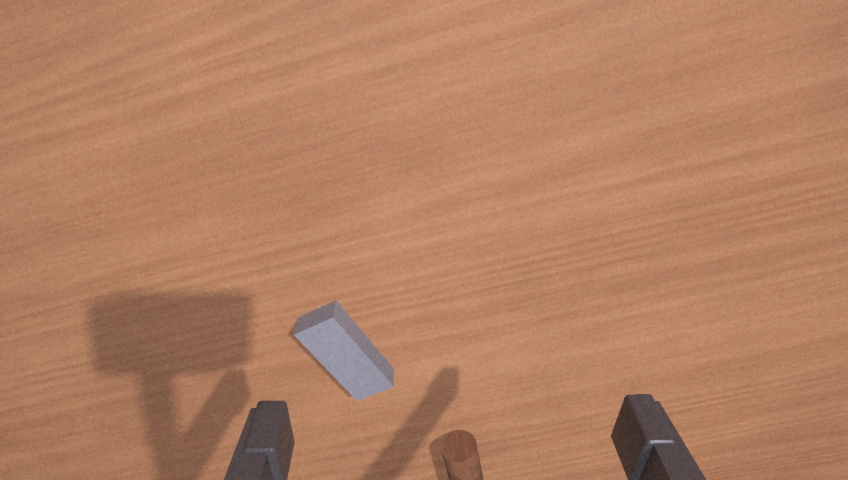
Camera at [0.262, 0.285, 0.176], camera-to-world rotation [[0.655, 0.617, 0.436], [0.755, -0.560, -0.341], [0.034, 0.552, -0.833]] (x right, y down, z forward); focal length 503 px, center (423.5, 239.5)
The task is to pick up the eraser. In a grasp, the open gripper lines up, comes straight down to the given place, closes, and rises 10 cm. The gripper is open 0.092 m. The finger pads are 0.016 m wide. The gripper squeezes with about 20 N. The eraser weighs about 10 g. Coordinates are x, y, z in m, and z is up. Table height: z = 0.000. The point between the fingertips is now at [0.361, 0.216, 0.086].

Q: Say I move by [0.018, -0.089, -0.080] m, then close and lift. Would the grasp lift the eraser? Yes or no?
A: Yes
